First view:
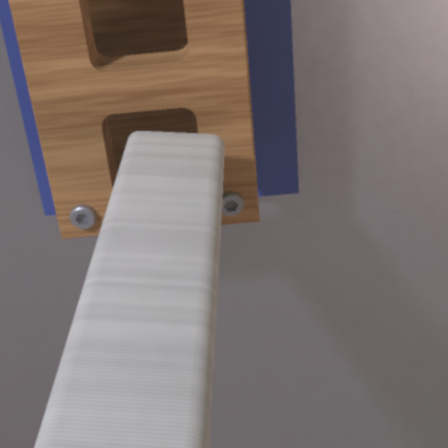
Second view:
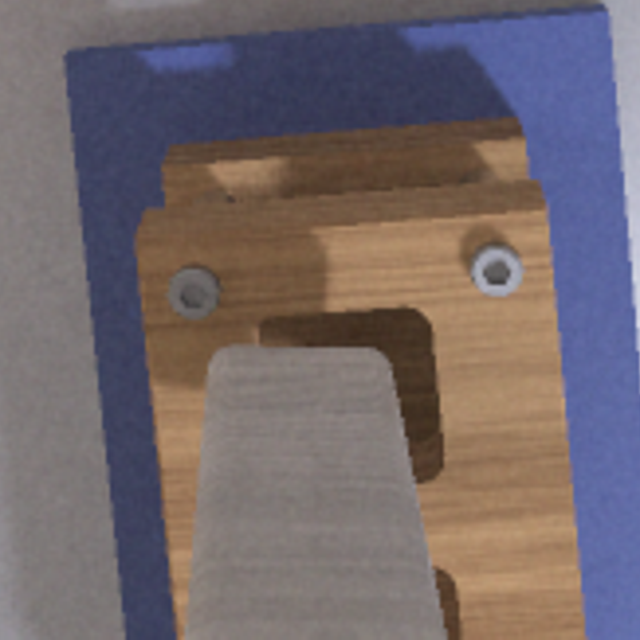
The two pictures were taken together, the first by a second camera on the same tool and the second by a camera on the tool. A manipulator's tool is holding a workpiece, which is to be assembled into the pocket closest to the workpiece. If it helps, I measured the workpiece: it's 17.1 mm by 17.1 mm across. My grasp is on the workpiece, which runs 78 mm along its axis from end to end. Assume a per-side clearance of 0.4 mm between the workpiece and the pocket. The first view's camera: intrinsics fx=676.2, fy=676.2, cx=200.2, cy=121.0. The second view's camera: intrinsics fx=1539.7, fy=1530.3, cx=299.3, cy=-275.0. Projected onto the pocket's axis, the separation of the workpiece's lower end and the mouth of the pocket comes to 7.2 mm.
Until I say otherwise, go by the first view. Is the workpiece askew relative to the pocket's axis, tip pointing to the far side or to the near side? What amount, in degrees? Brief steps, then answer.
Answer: If it were straight, the workpiece would be seen about 29° from end-on
It's seen about 33° from end-on
Its back end leans 33 - 29 = 4° to the far side, so its tip points to the near side
=> 4° to the near side
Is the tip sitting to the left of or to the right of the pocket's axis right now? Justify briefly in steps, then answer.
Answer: Tip at (176, 172), pocket at (153, 153)
Gap along the axis ≈ 7.2 mm
Pushed straight in, it lands at (177, 153)
Its miss has a component of 23.8 px right
Scale that way ≈ 5.26 px/mm
Offset = 23.8 / 5.26 = 4.5 mm
=> Right
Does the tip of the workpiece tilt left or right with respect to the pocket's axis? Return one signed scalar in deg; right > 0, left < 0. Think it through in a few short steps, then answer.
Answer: Tip at (176, 172)
50 mm back along its center line: (137, 407)
If it were straight, that would be at (165, 388)
The difference has a component of 26.3 px left
At about 8.71 px/mm, that's 26.3 / 8.71 = 3.0 mm
Its back end leans asin(3.0 / 50) = 3° that way, so its tip points right
=> +3
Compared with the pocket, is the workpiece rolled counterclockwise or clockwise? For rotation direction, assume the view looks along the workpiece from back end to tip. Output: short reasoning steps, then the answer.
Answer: Across its tip, its midline runs from (132, 170) to (220, 174)
Matched to the pocket, that would run from (132, 174) to (220, 169)
So it's rolled about 7° clockwise
=> Clockwise
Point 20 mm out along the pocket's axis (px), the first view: (146, 210)
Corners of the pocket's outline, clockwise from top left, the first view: (99, 115), (195, 106), (204, 189), (114, 197)
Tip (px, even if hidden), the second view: (297, 436)
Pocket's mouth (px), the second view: (347, 400)
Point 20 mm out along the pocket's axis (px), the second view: (344, 516)
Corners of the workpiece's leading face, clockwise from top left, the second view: (213, 349), (386, 351), (382, 523), (209, 521)
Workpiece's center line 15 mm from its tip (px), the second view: (302, 517)
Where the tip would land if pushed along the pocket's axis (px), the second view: (301, 398)
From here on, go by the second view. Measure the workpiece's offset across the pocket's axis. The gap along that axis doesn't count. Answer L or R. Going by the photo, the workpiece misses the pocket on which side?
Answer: L
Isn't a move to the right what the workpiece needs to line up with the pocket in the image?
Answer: Yes
